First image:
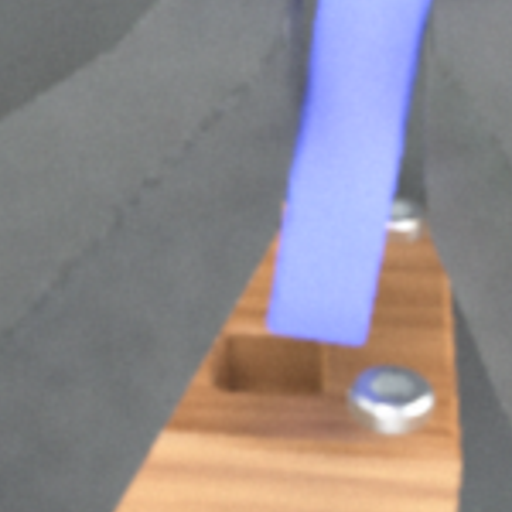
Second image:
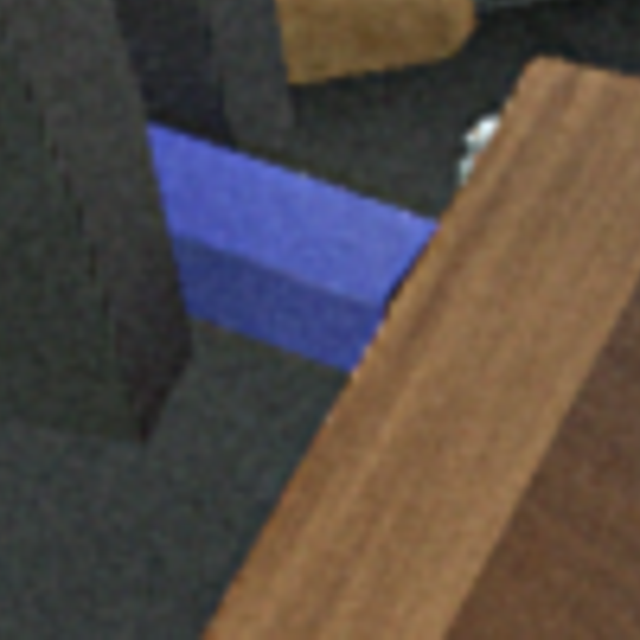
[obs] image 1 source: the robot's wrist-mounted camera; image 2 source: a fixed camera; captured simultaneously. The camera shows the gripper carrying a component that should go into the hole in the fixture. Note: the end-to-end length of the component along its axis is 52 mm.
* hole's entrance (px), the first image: [272, 359]
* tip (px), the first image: [318, 309]
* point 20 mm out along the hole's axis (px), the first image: [283, 143]
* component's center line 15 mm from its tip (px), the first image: [346, 153]
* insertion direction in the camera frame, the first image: [-0.07, 0.95, 0.29]
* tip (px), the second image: [414, 305]
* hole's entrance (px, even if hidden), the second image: [453, 347]
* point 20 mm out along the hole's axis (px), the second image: [173, 284]
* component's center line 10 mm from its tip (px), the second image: [281, 258]
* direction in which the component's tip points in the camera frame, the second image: [0.90, 0.23, -0.36]
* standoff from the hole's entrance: 4.4 mm
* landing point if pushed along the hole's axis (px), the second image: [477, 319]
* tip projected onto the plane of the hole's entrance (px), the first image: [315, 355]
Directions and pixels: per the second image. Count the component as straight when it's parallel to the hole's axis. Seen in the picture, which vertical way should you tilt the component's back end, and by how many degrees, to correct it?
Down, 6°
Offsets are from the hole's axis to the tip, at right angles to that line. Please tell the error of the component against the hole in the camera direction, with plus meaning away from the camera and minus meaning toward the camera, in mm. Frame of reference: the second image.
+3.1 mm
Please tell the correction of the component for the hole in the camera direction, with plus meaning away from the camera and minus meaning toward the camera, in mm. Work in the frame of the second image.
-3.1 mm
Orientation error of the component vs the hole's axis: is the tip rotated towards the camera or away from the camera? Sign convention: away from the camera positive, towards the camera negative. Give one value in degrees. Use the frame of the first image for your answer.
+3
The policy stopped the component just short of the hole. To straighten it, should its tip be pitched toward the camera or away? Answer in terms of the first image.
Its tip should be pitched toward the camera.
